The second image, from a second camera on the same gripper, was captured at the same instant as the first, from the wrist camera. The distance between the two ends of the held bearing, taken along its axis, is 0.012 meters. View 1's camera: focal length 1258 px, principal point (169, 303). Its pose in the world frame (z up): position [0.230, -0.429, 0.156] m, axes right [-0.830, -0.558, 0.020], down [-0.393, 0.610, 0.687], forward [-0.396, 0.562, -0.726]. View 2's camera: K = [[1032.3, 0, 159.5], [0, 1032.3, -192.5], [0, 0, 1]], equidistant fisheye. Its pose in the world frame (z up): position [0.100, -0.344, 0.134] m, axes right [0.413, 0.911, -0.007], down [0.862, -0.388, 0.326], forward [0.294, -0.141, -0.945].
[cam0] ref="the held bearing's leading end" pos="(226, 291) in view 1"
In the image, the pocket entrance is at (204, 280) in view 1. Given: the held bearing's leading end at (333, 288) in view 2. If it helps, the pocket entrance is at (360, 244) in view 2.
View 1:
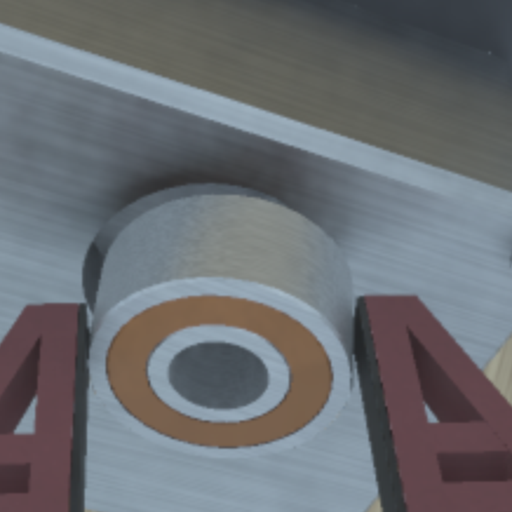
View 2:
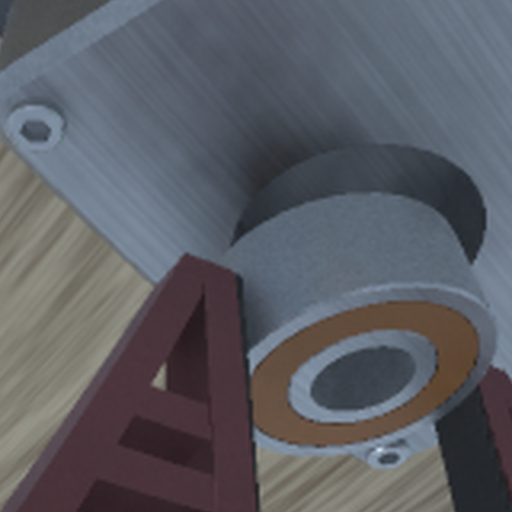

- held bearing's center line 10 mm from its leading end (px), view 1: (219, 362)
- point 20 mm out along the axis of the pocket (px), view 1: (212, 421)
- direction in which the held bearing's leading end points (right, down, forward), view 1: [0.10, -0.70, 0.70]
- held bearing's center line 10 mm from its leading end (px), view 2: (358, 365)
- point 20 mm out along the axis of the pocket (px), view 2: (393, 395)
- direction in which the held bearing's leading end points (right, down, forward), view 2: [-0.11, -0.36, 0.93]
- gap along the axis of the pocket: 4.8 mm
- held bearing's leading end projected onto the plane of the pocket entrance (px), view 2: (327, 255)
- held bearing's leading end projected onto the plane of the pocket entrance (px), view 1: (224, 260)
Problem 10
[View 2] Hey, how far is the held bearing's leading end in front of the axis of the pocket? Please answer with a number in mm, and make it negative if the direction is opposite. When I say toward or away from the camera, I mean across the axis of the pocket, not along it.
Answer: -0.6
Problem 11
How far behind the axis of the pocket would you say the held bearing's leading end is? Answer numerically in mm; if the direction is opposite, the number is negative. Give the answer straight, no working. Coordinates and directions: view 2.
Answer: 0.6
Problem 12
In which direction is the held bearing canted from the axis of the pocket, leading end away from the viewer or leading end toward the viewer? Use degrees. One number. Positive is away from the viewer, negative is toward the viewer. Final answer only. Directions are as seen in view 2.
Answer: -4
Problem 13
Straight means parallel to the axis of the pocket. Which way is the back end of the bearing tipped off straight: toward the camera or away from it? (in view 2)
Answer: The back end is tipped away from the camera.
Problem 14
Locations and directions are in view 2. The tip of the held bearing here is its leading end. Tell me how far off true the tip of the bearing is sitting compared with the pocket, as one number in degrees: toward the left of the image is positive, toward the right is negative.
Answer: 6°
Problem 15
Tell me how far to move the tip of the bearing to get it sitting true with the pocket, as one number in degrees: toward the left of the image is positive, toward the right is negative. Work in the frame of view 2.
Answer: -6°
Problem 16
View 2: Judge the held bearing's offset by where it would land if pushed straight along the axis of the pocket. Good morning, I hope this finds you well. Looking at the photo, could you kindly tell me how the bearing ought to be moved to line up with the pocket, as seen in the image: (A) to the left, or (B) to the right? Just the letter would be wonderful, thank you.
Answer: B
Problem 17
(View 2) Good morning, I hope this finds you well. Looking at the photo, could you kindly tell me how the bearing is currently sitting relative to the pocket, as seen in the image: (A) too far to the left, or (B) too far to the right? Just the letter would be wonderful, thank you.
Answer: A
